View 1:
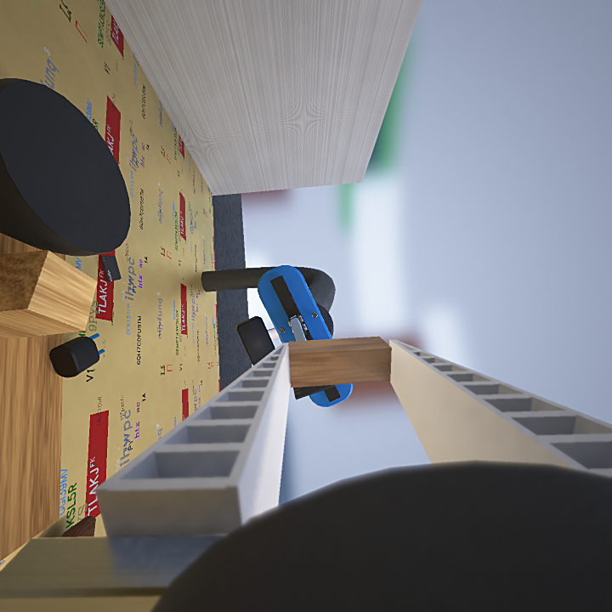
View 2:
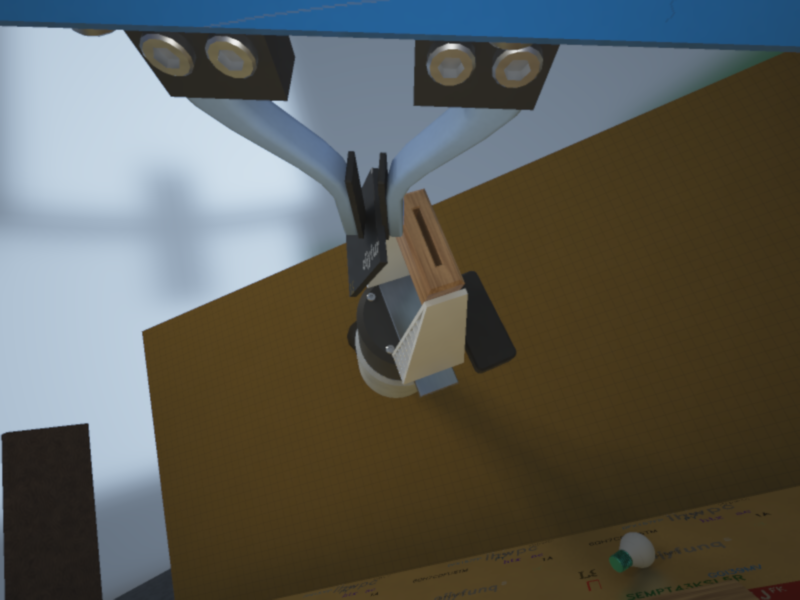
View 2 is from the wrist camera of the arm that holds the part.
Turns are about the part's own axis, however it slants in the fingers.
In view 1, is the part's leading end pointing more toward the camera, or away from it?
Toward

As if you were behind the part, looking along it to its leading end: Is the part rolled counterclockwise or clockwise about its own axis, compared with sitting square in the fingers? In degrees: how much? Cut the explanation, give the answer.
Counterclockwise, 9 deg
